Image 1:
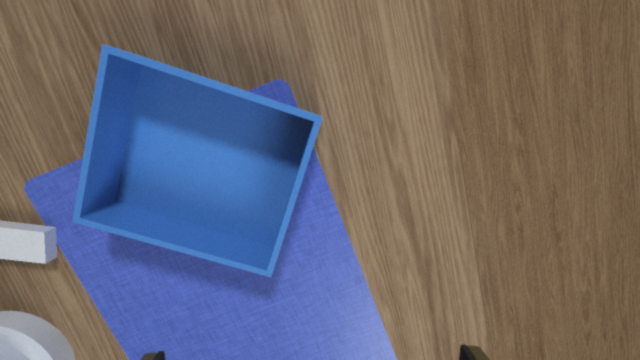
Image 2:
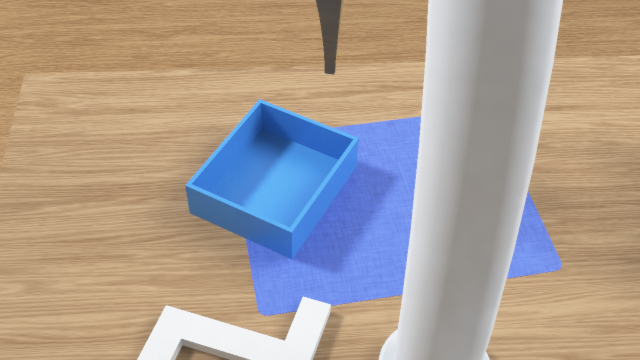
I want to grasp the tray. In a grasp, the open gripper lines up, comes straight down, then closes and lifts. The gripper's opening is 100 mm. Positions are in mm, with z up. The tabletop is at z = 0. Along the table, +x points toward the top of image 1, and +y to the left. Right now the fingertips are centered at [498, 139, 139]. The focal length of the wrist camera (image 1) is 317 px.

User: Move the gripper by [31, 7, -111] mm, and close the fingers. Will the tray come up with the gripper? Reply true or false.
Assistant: true
